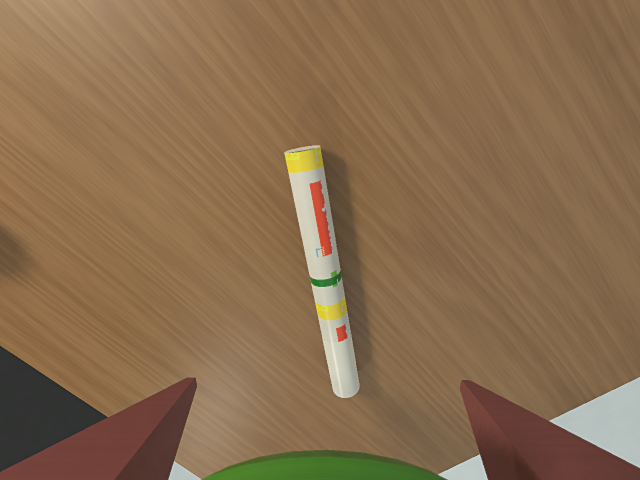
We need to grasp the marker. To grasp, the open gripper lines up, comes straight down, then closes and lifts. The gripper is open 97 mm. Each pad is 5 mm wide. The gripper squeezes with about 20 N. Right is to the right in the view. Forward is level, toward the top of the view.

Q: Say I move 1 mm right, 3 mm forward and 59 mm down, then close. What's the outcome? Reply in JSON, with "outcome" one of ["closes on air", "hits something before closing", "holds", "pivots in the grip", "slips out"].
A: {"outcome": "holds"}

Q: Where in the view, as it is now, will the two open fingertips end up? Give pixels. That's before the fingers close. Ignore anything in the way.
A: (237, 290) and (420, 291)

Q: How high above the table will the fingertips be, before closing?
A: 6 mm
